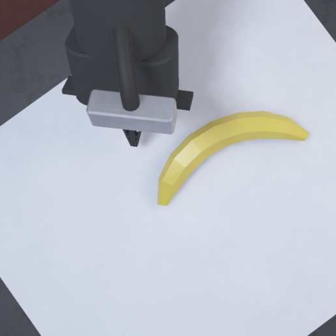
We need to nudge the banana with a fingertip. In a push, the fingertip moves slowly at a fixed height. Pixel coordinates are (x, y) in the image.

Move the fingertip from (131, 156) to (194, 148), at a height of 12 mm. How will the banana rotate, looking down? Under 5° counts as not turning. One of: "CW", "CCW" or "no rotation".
CCW
